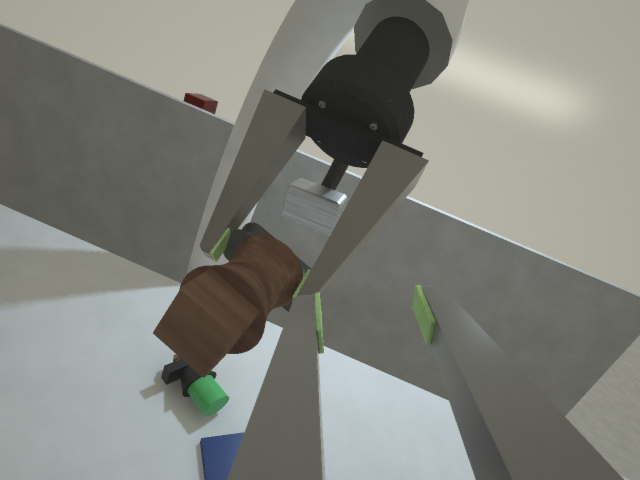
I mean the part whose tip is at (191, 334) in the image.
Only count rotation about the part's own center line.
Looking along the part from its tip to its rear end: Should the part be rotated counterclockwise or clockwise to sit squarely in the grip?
Counterclockwise
